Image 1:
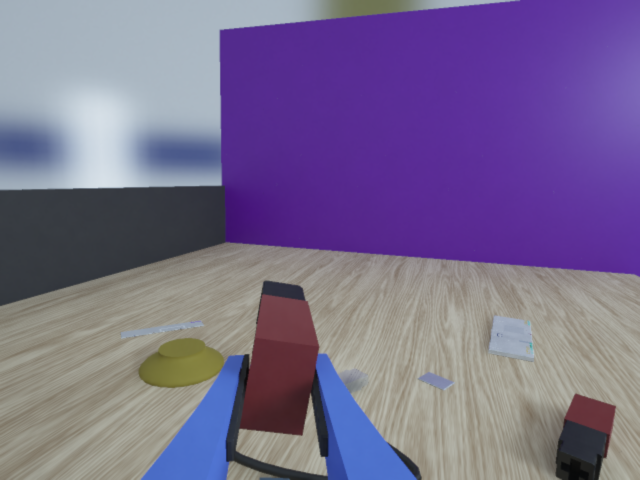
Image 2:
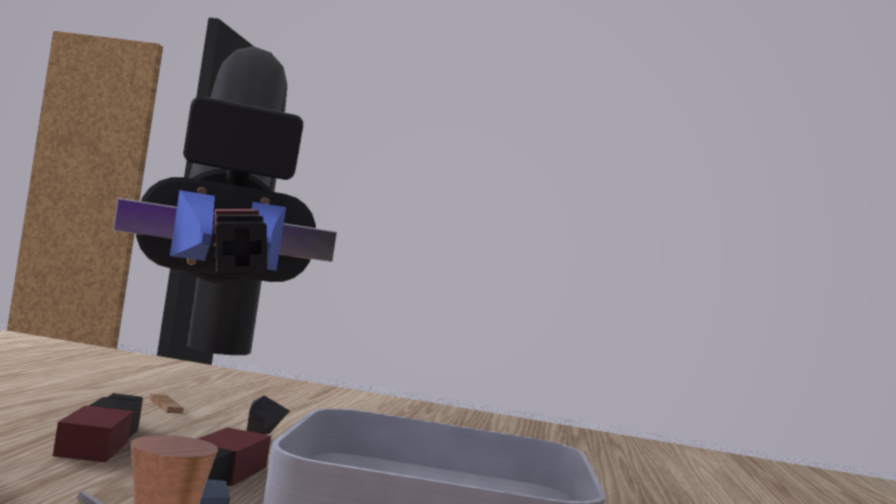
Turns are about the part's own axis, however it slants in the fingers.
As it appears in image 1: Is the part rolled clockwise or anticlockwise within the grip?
clockwise
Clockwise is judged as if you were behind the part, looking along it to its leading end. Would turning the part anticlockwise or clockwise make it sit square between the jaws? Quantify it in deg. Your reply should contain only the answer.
anticlockwise, 9.3°
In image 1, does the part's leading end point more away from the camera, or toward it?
away
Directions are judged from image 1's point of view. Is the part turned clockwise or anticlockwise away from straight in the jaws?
clockwise
